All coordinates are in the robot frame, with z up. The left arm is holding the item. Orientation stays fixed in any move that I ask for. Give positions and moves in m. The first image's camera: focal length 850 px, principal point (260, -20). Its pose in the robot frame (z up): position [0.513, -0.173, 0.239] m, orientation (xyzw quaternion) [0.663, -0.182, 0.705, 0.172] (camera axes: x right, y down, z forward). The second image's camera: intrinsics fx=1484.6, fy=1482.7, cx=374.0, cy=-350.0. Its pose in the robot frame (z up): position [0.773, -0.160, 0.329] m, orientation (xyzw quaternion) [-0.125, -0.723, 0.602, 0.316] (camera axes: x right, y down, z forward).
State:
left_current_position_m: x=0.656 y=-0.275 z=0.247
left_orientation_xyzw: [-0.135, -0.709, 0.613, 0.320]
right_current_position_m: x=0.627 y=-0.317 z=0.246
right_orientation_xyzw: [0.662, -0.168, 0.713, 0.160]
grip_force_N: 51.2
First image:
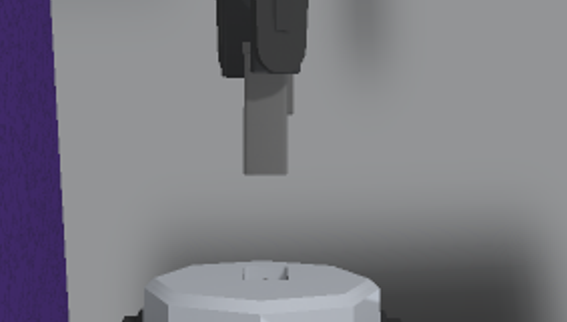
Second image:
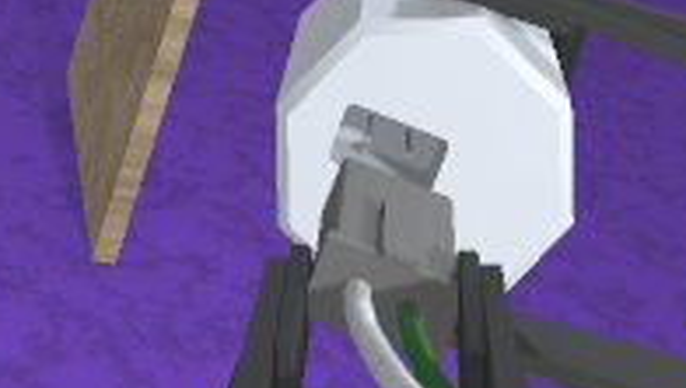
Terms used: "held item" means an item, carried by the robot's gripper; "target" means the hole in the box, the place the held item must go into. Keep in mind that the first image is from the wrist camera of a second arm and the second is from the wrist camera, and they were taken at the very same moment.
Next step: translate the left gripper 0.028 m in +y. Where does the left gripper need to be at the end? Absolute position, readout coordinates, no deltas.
x=0.656 y=-0.247 z=0.247
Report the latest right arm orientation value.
[0.662, -0.168, 0.713, 0.160]
